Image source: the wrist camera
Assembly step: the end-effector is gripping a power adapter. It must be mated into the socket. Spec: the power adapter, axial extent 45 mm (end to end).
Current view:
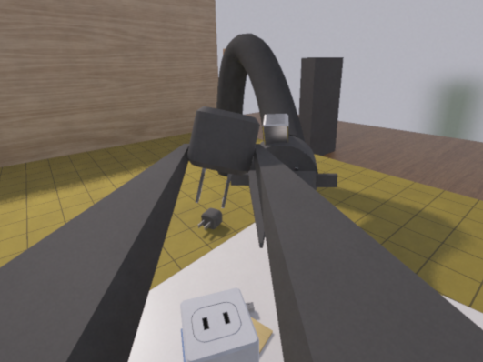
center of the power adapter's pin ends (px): [210, 203]
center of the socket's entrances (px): [216, 320]
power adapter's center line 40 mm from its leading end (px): [227, 123]
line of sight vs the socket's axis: 40.2 degrees
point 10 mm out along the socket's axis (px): [215, 307]
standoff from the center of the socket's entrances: 81 mm
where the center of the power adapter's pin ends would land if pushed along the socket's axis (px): [217, 329]
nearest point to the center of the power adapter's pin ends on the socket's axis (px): [208, 198]

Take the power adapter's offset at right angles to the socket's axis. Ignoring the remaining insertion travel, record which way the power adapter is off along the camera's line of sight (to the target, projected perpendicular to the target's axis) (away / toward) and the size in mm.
Toward, 5 mm

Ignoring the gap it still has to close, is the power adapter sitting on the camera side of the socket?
Yes

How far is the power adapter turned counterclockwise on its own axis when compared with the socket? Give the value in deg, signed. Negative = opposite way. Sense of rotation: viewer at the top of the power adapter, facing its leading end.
-15.4

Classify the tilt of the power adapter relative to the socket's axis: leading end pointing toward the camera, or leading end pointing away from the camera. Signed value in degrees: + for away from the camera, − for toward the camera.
-11.7

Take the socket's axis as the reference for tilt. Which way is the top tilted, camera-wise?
Away from the camera.
